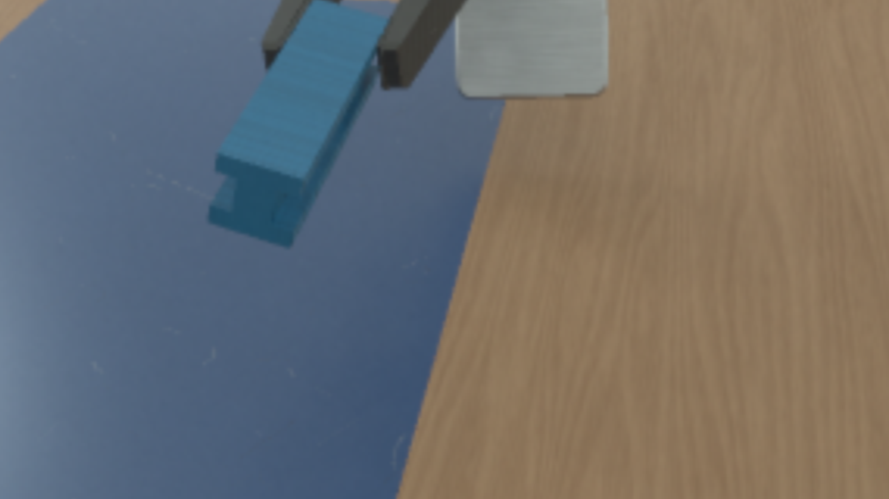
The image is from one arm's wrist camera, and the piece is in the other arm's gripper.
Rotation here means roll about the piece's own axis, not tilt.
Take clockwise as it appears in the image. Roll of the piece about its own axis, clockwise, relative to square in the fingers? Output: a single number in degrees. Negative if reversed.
18.0

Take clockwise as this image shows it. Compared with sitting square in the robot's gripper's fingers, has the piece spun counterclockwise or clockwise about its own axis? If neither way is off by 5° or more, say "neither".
Clockwise
